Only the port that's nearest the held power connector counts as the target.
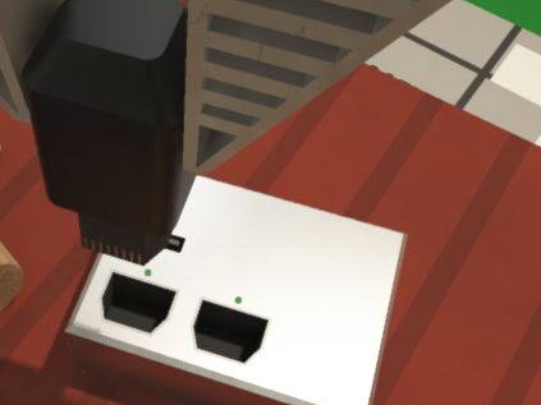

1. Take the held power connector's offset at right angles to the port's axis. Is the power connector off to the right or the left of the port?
It's off to the left.

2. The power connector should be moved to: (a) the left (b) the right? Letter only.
b

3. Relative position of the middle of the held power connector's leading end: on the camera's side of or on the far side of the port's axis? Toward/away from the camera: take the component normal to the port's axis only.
camera's side

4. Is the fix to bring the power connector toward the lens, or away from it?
Away from the lens, 6.5 mm.

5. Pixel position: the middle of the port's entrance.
(135, 303)

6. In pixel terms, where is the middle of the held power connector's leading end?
(125, 229)

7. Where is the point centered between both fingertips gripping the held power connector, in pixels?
(127, 104)

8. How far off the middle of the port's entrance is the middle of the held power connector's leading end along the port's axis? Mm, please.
43.2 mm

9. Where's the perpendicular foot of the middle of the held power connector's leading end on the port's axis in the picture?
(136, 200)

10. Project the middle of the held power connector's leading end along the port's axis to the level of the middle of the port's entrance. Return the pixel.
(127, 326)

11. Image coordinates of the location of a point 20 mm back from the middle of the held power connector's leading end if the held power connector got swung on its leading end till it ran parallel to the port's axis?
(123, 157)
